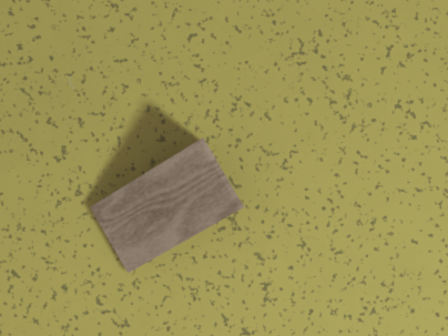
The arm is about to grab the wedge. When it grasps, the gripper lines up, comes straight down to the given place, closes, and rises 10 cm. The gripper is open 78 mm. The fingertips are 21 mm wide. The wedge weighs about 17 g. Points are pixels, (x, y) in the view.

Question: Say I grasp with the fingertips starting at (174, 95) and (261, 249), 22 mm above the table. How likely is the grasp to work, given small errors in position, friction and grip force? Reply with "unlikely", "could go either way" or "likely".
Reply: could go either way
